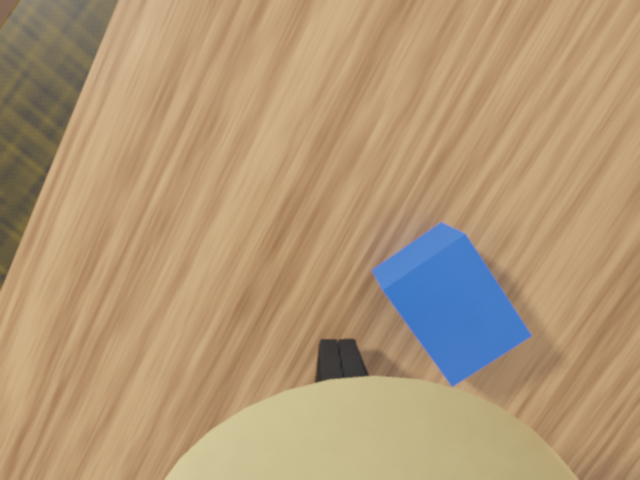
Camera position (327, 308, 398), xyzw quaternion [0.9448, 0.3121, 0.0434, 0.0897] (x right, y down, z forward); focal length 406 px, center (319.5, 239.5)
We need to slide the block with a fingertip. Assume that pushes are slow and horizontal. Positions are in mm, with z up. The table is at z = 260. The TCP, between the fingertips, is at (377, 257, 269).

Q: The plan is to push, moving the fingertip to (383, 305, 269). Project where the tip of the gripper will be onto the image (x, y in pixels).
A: (438, 268)

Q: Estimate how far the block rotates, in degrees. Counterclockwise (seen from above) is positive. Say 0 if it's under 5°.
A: -39
